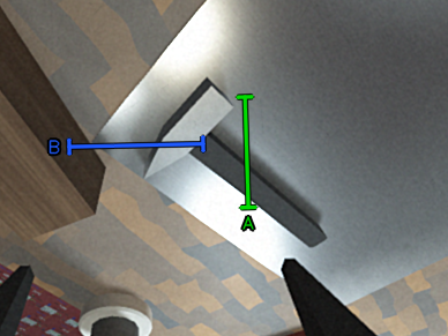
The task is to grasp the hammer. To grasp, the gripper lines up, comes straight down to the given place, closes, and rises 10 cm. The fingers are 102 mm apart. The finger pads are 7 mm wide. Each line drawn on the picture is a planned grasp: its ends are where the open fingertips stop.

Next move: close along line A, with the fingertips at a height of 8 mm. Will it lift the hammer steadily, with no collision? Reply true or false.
false
